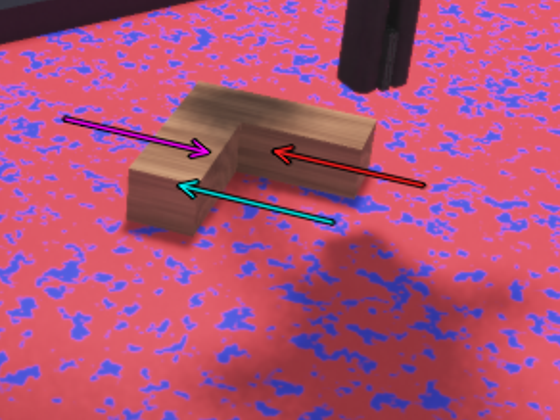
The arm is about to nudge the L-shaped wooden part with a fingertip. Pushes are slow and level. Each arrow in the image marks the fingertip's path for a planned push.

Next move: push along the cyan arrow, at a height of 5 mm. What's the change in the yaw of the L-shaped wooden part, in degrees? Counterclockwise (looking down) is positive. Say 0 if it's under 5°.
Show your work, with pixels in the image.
The push goes from (332, 222) to (180, 185).
In the image, it goes mostly left.
The center of mass is at (238, 150). Projected to the push's height, it's at (237, 164).
The push's line passes below the center of mass.
Pushing left, below the center of mass, turns it clockwise.
Answer: -27
